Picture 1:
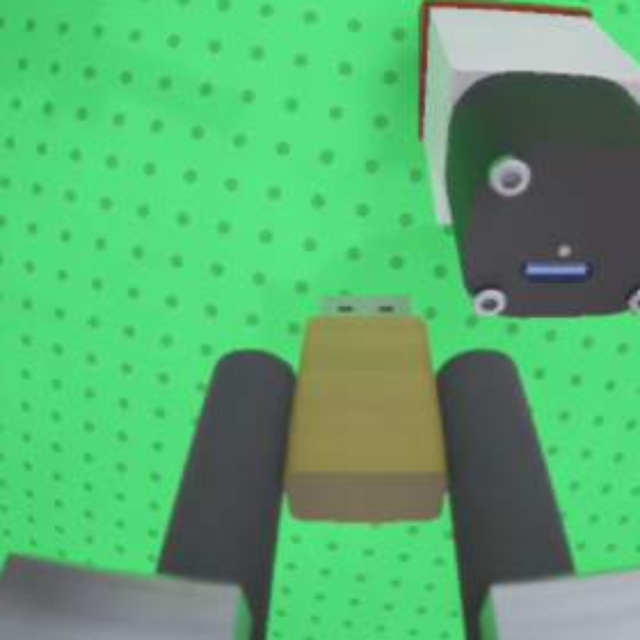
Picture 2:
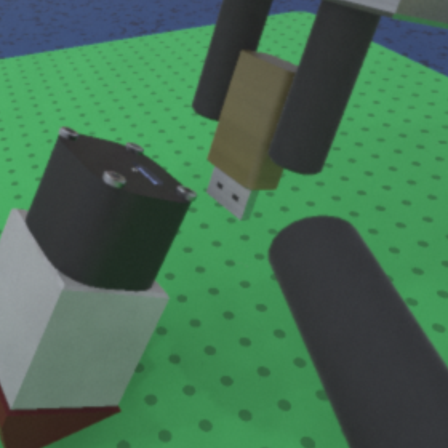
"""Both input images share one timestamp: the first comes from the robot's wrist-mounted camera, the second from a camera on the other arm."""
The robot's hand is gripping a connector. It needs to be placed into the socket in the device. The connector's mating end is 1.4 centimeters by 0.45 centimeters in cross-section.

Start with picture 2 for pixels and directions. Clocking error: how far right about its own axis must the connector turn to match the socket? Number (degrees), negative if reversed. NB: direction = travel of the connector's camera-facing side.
0.0
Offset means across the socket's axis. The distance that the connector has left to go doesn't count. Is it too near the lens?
Yes
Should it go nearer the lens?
No
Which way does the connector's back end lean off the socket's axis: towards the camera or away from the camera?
towards
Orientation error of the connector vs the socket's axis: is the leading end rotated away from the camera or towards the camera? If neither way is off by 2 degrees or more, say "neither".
away
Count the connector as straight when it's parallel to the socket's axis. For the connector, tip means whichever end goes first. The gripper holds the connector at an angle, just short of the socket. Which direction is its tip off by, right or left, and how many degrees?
Right, 7.1 degrees
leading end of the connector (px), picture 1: (365, 305)
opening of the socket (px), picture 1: (557, 273)
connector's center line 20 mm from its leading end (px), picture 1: (365, 389)
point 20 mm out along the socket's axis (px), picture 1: (587, 357)
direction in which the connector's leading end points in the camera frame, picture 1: [0.00, -0.49, 0.87]
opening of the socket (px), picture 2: (148, 173)
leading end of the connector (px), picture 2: (229, 206)
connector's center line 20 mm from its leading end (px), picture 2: (253, 133)
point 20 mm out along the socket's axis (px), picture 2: (175, 114)
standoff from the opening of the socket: 8.3 mm
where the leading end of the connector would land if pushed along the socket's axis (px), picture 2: (215, 234)
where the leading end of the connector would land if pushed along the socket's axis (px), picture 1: (365, 272)
